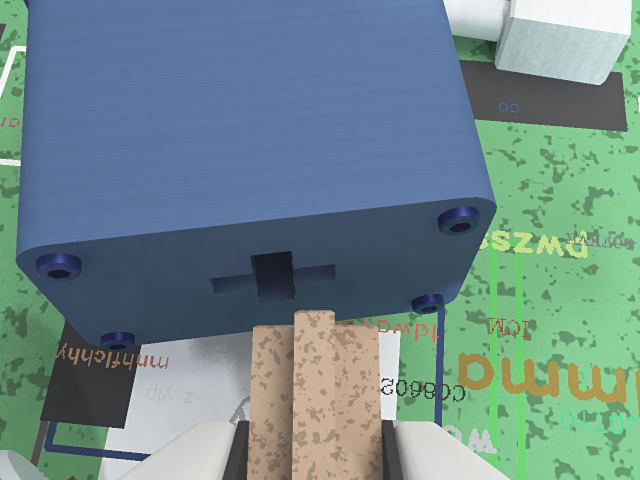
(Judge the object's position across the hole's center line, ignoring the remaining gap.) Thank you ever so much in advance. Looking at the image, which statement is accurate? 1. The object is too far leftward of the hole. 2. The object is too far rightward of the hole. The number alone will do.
2
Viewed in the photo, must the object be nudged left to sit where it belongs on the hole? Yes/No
Yes
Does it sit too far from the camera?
Yes.
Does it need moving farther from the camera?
No.
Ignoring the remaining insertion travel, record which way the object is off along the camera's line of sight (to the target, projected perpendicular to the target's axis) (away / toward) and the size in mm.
Away, 3.3 mm
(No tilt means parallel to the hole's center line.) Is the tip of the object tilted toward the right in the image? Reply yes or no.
yes
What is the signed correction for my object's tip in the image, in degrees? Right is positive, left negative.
-7°
